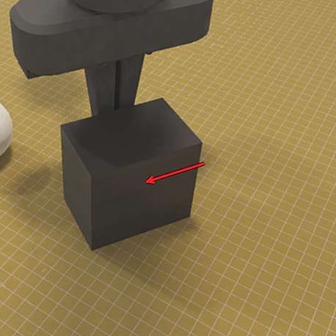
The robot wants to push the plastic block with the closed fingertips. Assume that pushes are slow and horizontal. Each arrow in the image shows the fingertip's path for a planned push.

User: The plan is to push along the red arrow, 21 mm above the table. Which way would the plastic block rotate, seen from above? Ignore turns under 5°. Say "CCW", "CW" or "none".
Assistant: none

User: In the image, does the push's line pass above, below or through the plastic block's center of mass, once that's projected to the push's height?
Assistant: Through it

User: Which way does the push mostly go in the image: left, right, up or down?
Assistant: left

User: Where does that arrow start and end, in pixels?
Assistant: From [203, 163] to [147, 181]
